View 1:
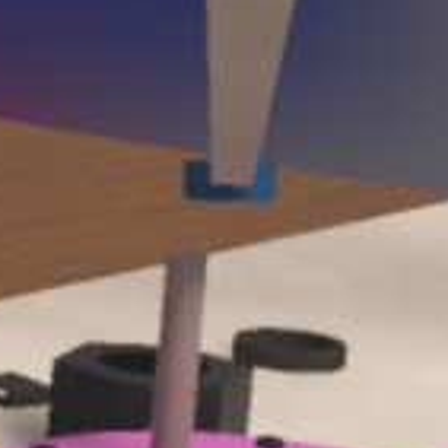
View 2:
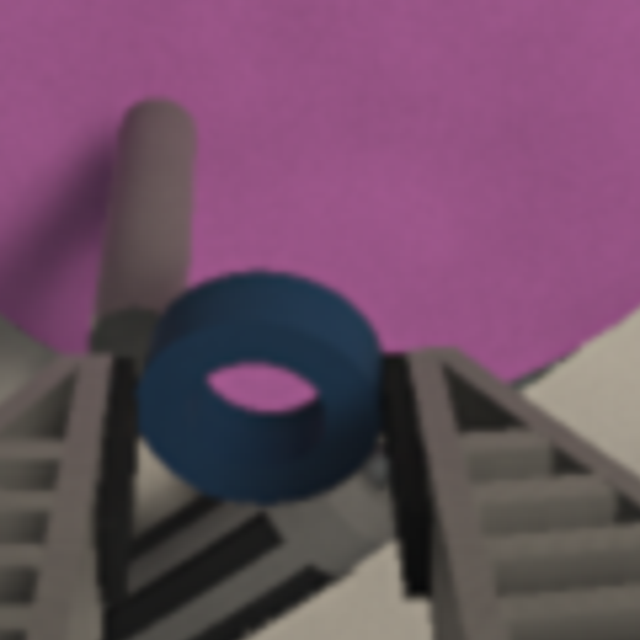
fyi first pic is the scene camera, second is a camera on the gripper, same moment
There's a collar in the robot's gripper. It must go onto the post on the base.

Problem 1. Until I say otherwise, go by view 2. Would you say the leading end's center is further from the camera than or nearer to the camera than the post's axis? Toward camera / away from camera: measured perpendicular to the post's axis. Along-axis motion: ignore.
Nearer

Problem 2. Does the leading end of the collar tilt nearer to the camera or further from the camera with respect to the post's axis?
Nearer

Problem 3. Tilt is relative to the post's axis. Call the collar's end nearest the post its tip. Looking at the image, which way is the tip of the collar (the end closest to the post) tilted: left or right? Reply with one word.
right

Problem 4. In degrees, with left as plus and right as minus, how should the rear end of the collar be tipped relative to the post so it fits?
-5.8°

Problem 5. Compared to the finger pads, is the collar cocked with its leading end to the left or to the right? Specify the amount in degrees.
Right, 6.0°

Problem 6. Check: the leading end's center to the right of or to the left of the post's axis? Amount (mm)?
Right, 9 mm

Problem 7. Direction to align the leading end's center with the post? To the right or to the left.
Left
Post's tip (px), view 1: (187, 253)
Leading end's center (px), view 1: (229, 198)
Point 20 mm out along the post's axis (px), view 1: (196, 146)
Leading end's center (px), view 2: (266, 361)
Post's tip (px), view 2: (137, 347)
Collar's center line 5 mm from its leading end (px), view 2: (259, 402)
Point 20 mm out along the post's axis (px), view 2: (123, 493)
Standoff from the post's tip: 12 mm
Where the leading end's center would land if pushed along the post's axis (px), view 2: (264, 277)
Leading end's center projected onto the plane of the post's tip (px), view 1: (223, 266)
